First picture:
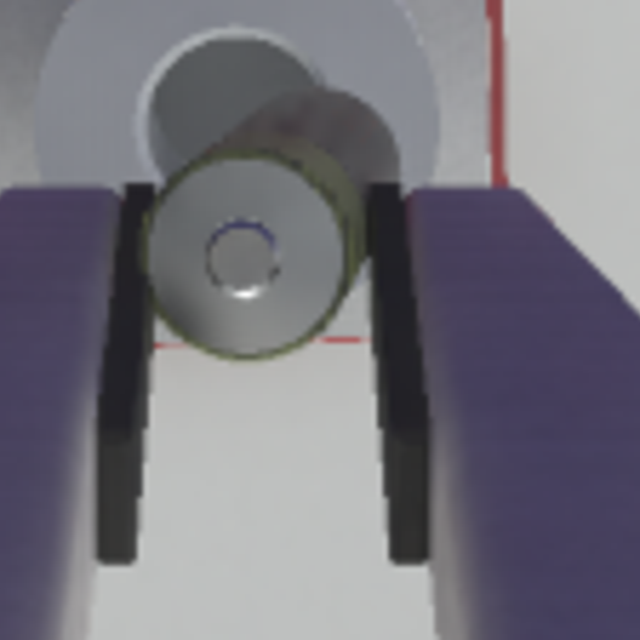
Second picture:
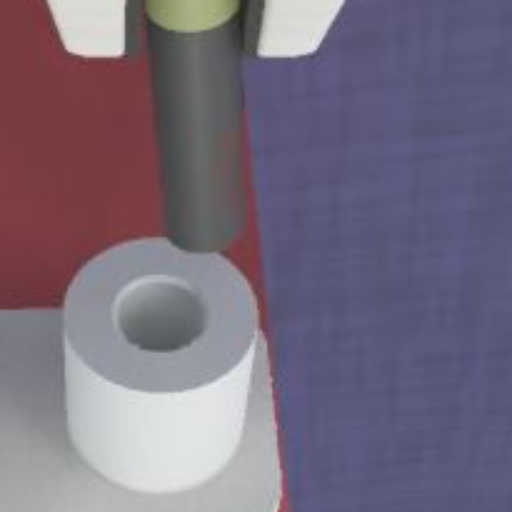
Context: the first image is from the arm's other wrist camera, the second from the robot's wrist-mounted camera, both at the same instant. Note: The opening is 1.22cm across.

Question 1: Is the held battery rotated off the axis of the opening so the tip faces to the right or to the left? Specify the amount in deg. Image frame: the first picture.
Right, 5°
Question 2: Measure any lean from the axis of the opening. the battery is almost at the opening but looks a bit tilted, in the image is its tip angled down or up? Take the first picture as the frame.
its tip is angled down.
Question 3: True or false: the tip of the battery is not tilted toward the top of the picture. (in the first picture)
True
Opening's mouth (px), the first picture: (236, 127)
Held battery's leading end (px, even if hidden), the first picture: (316, 170)
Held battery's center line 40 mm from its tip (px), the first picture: (253, 246)
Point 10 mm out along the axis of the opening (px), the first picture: (235, 151)
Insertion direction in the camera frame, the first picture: [0.00, -0.12, 0.99]
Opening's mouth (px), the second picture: (160, 313)
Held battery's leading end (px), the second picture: (204, 226)
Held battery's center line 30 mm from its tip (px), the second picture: (194, 32)
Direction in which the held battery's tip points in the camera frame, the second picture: [0.10, 0.56, 0.82]
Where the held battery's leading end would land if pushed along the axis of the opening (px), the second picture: (196, 312)
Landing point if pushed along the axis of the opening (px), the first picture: (312, 126)
